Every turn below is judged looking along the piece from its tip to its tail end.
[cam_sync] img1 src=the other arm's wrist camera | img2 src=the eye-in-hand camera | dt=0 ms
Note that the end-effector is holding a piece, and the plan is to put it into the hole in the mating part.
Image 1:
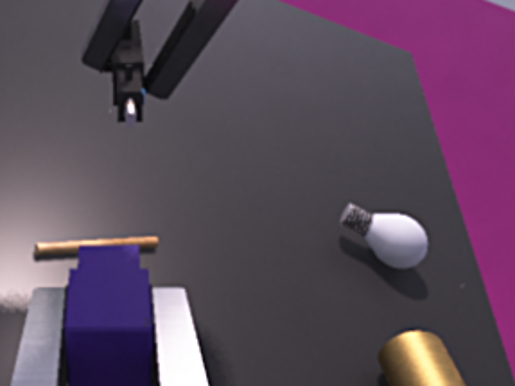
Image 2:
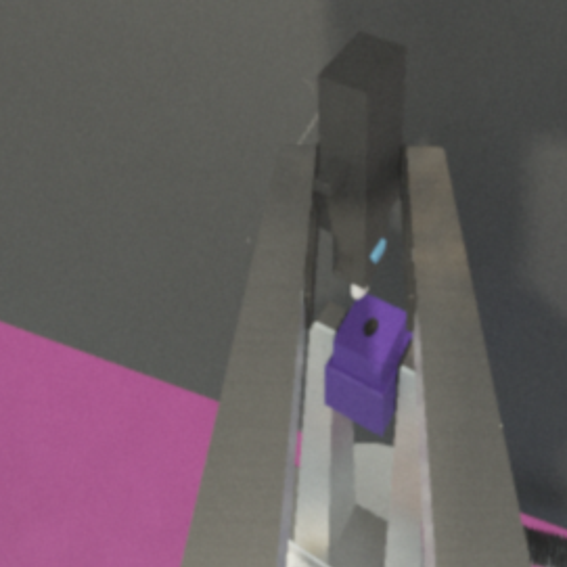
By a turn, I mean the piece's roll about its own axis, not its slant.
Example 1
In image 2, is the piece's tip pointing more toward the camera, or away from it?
away

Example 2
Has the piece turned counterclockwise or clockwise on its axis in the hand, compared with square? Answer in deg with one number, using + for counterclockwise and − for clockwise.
+28

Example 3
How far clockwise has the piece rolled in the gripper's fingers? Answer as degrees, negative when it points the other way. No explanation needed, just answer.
-28

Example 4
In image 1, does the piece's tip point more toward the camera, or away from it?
toward
